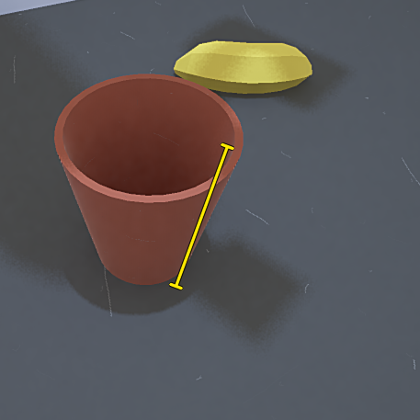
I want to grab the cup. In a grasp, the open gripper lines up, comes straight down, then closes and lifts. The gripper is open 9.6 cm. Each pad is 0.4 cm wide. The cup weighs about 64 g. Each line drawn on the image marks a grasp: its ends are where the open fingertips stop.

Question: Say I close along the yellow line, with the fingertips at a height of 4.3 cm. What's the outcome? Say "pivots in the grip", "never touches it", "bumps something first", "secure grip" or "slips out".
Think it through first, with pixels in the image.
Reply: Open fingertips: (175, 286) and (227, 146)
Way in: clear.
The fingers overlap it by 4.2 cm from their tips.
They meet a corner or a slope.
That's too steep for friction to hold.
Answer: slips out
